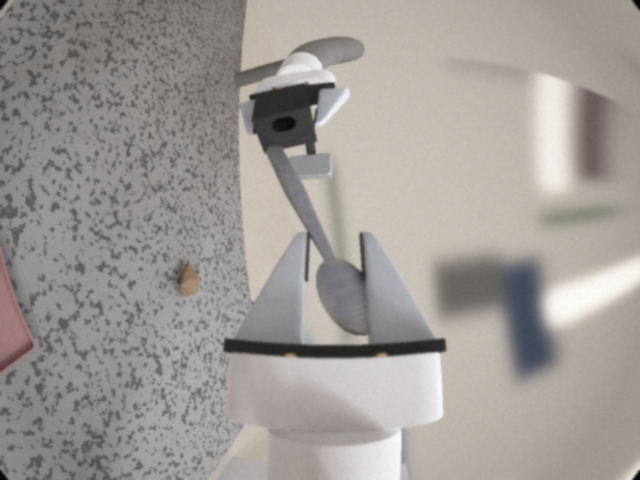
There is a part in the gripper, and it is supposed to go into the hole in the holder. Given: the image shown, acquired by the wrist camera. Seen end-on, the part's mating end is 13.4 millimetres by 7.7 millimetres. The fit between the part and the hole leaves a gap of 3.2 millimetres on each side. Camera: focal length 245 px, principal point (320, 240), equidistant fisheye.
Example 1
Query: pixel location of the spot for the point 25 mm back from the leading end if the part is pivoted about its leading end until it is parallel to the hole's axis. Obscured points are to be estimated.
(273, 169)
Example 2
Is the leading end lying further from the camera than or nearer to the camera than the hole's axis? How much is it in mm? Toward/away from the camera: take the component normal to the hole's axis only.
further, 7 mm
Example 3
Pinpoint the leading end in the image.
(273, 148)
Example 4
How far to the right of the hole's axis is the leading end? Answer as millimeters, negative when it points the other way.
-9
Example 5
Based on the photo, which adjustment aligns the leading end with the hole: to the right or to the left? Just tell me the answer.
right
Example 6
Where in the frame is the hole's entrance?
(283, 124)
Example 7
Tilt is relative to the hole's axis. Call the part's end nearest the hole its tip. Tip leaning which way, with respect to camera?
Away from the camera.
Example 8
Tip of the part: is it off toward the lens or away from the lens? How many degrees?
Away from the lens, 3.6°
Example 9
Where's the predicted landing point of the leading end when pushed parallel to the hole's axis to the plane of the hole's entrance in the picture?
(273, 131)
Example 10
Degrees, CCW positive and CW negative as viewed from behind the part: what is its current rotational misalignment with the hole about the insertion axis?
-22.3°
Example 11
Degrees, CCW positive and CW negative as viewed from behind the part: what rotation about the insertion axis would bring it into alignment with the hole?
22.3°
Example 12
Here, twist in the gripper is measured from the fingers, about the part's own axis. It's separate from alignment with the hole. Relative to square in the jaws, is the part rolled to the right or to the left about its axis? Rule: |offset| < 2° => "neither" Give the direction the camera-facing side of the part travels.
right
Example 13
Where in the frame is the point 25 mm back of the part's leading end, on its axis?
(282, 166)
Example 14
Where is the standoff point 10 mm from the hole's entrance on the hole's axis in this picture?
(284, 130)
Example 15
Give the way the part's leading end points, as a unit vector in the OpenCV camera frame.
[-0.39, -0.76, 0.51]
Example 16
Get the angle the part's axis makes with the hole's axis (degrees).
15.5°
